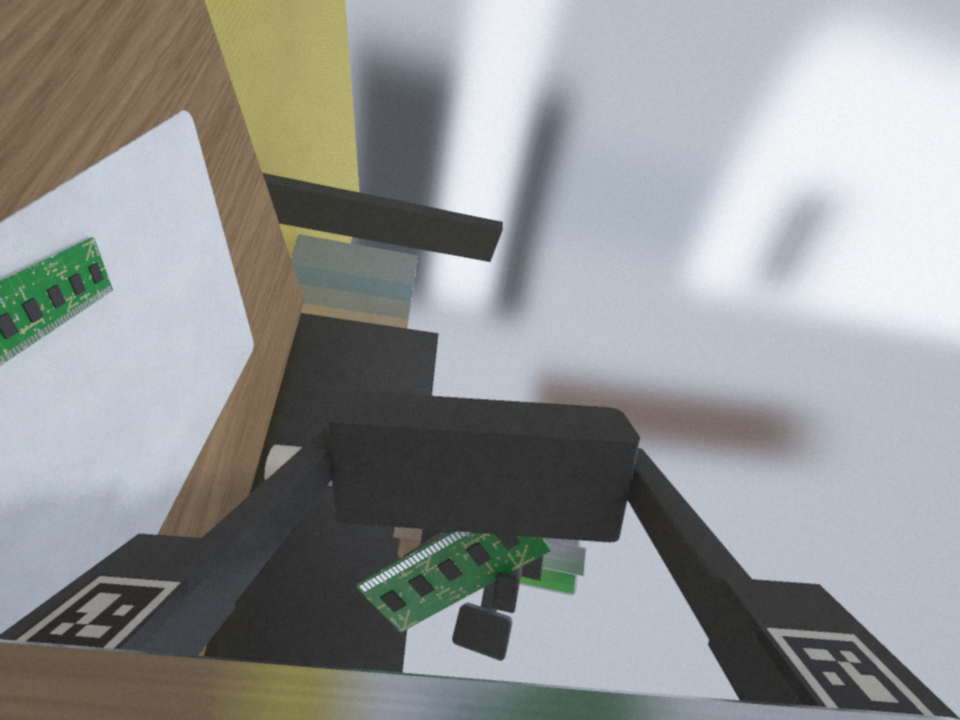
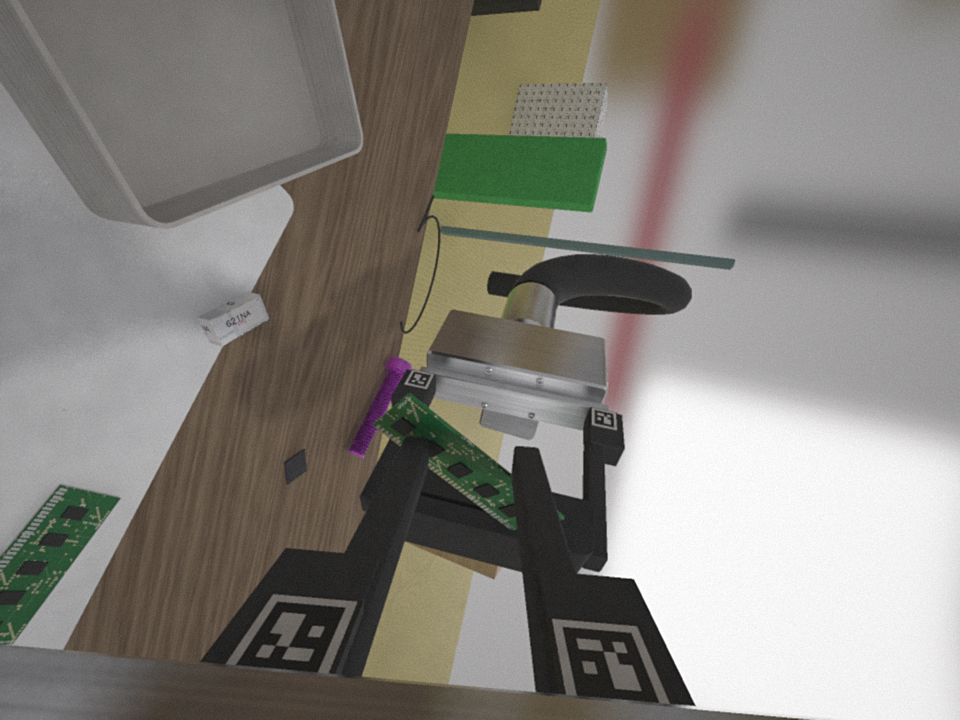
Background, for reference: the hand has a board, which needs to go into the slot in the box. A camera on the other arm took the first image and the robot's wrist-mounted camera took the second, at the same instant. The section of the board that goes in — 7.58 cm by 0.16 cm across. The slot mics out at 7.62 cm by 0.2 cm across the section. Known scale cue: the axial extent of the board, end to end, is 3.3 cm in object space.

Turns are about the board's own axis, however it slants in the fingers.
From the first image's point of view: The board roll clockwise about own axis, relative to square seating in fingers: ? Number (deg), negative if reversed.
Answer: -21

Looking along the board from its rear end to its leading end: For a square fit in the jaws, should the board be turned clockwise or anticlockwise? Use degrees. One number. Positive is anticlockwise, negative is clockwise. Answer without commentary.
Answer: 21
